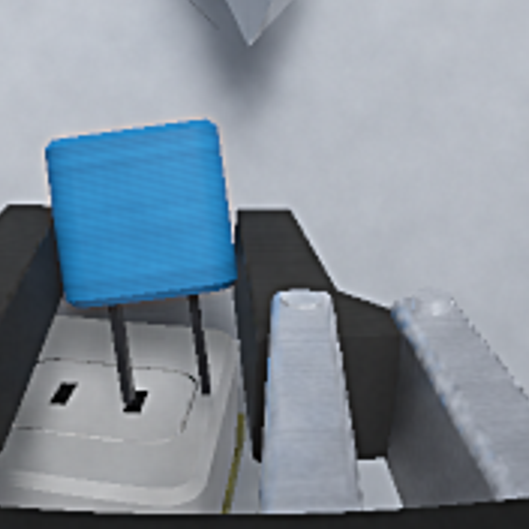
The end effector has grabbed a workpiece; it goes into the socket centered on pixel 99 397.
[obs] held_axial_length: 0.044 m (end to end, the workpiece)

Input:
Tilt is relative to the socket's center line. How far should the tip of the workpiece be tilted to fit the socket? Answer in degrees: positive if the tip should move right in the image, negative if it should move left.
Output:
-7°

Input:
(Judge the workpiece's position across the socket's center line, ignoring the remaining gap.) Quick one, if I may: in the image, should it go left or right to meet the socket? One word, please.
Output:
left

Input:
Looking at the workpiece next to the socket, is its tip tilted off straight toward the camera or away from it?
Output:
Its tip is tilted off toward the camera.

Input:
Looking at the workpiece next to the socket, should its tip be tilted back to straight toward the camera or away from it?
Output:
Its tip should be tilted back away from the camera.

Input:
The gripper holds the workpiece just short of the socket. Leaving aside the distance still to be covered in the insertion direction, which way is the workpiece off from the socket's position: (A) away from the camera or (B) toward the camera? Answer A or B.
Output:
B

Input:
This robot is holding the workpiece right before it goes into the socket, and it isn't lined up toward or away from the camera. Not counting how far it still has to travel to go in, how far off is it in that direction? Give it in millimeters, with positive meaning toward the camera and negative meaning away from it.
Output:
+4.9 mm
